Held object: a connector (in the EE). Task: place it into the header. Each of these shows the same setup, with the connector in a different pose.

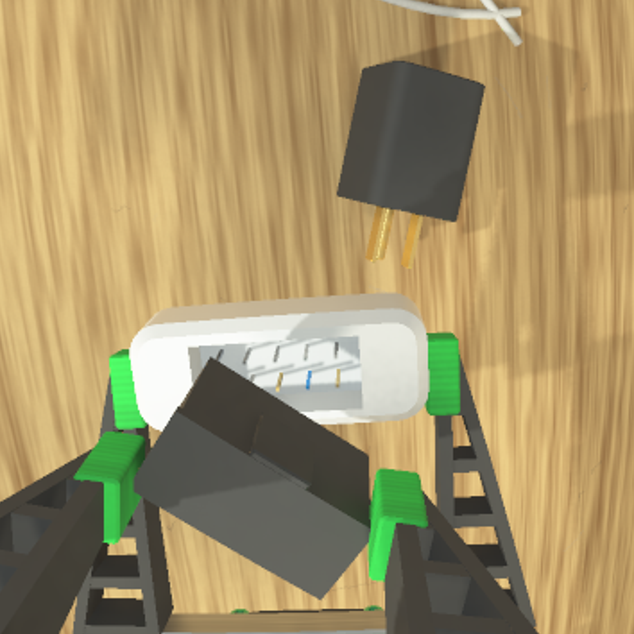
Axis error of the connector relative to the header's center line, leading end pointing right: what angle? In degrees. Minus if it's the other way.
0
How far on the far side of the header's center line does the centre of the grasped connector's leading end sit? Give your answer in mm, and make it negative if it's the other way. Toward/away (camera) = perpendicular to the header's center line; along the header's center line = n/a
+5.0
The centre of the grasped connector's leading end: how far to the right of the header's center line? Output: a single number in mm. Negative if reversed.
+1.6
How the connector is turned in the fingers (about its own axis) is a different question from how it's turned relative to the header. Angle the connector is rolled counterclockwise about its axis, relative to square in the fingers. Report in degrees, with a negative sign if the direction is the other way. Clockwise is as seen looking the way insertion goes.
-26
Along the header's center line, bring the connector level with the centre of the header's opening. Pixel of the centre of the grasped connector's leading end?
[277, 402]
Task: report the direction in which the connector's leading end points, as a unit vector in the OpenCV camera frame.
[0.05, -0.37, 0.93]

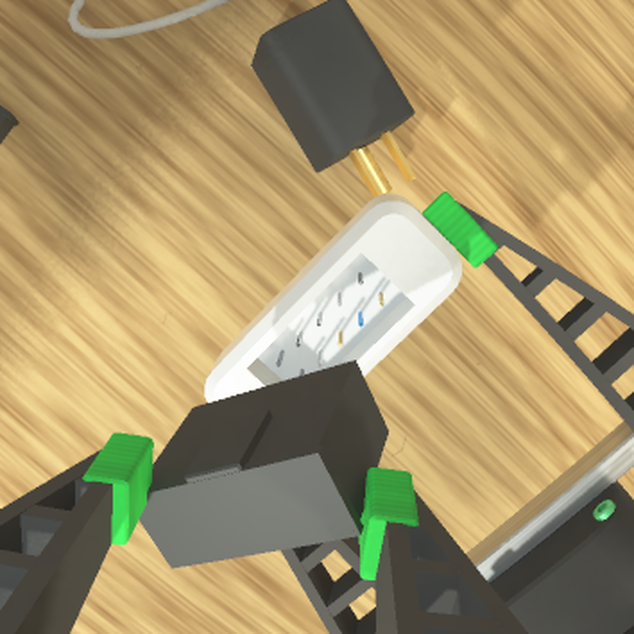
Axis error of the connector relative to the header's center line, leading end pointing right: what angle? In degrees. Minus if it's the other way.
+10
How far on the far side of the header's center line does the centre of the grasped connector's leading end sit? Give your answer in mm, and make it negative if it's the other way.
+8.6
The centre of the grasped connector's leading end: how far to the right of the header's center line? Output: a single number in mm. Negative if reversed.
-5.4
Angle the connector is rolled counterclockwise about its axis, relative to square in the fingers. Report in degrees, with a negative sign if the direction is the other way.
+32
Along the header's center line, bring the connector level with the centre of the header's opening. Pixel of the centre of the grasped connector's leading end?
[297, 373]
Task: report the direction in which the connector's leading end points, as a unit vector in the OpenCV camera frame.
[0.25, -0.53, 0.81]
